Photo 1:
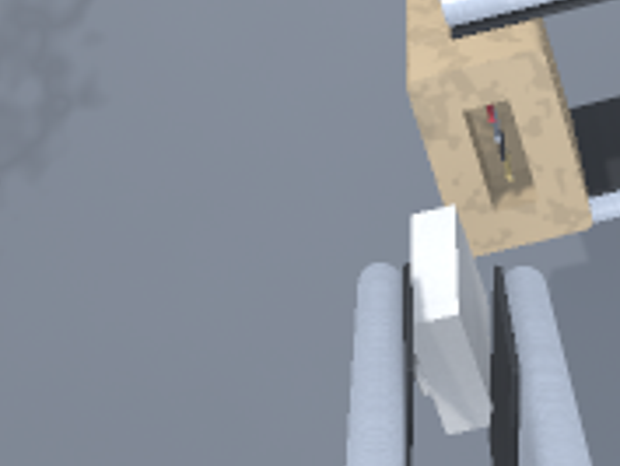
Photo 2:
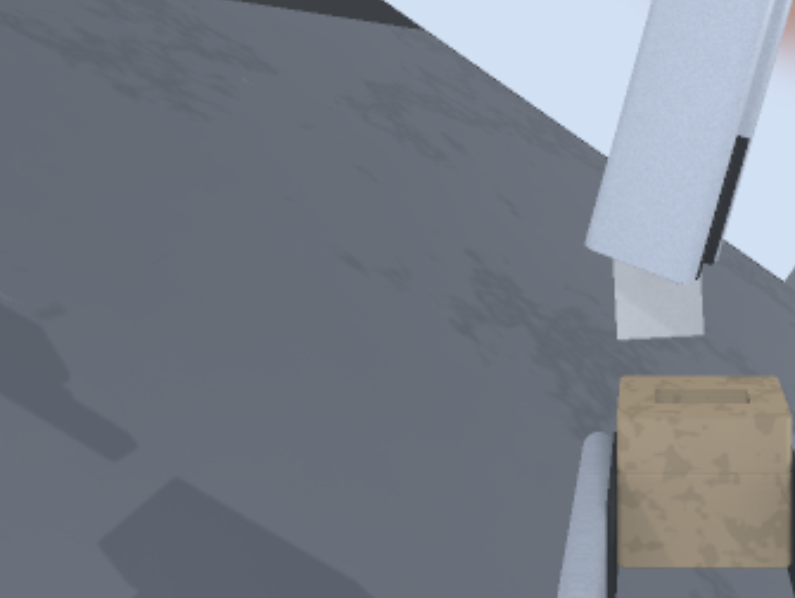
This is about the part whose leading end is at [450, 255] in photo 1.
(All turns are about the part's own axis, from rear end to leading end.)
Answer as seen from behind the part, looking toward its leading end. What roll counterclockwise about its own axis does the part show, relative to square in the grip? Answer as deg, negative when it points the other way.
18
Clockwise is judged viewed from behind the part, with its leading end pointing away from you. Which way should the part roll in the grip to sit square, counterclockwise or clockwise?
clockwise
